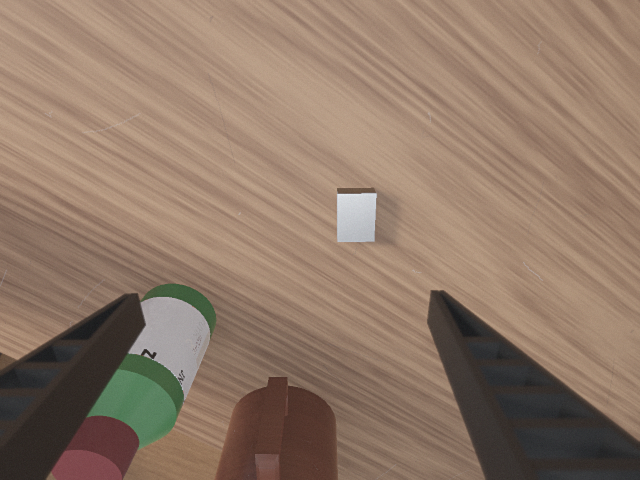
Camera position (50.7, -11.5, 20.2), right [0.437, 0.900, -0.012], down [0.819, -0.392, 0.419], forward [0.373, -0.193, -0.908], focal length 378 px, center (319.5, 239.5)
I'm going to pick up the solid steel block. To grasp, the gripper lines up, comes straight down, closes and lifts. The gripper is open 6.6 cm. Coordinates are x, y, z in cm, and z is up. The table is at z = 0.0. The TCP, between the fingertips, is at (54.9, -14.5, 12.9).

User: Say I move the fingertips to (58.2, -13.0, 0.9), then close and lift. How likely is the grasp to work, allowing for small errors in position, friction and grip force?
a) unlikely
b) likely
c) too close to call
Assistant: c

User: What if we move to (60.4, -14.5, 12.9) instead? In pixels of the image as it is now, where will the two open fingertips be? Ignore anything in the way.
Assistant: (260, 454) and (493, 454)

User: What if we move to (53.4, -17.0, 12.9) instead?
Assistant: (11, 298) and (299, 295)

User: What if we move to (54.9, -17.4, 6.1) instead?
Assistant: (157, 237) and (318, 235)
